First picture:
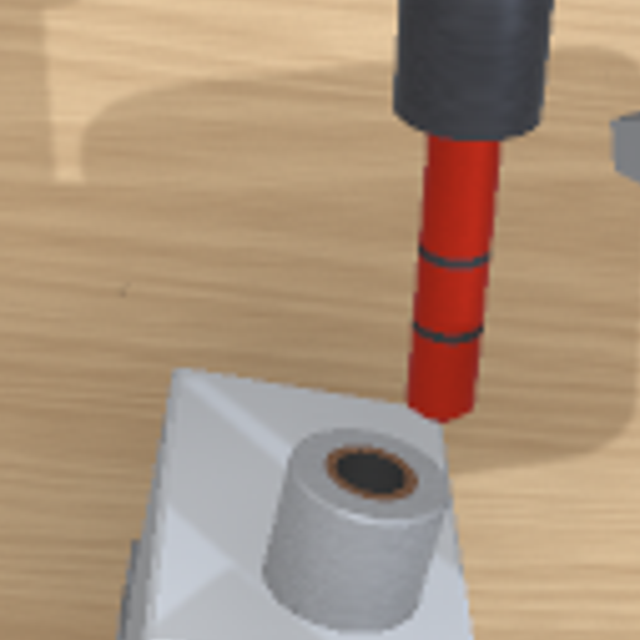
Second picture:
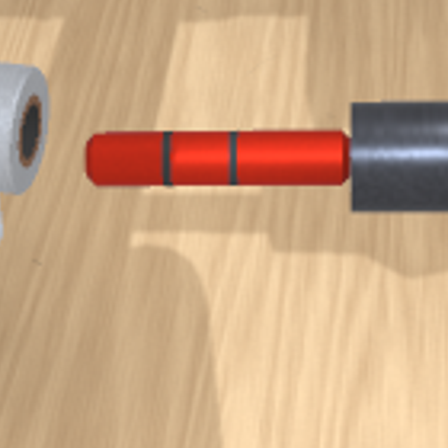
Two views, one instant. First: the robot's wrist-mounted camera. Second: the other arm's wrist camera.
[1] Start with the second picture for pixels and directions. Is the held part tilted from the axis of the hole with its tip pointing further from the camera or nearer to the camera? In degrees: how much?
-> Nearer, 5.0°
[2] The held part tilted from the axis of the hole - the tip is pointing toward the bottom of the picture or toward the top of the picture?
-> Down
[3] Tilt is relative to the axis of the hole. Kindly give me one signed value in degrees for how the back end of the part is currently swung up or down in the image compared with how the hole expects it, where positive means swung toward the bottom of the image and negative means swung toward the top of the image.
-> -8.4°
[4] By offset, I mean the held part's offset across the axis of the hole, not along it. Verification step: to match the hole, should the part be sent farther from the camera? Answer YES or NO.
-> YES
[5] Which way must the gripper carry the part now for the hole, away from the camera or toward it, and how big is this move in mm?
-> Away from the camera, 4 mm.
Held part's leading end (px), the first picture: [439, 408]
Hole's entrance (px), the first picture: [371, 472]
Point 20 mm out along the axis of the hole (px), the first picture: [420, 287]
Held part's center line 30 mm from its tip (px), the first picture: [467, 109]
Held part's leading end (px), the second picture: [87, 159]
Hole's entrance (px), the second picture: [30, 131]
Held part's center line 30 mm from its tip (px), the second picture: [350, 157]
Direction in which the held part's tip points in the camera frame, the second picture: [-0.98, 0.00, 0.20]
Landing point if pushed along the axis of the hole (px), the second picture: [18, 149]
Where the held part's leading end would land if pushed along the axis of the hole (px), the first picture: [417, 484]
